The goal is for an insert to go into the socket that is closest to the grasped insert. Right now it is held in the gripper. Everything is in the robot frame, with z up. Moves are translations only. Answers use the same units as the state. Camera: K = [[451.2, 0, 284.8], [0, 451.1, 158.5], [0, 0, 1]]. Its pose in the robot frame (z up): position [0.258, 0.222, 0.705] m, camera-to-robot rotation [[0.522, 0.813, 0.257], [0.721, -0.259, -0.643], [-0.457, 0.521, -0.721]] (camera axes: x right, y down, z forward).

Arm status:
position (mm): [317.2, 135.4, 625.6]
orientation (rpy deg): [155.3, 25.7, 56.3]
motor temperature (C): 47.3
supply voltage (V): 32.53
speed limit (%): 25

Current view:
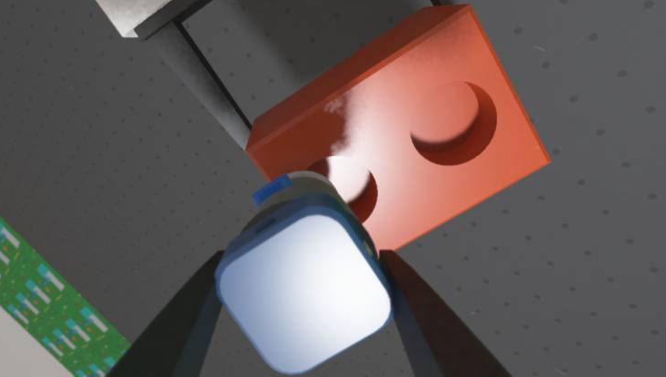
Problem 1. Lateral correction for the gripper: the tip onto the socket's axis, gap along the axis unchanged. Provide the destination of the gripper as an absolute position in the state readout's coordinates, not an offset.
[321.5, 146.4, 618.6]
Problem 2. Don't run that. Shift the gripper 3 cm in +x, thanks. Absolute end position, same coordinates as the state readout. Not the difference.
[347.2, 135.4, 625.6]
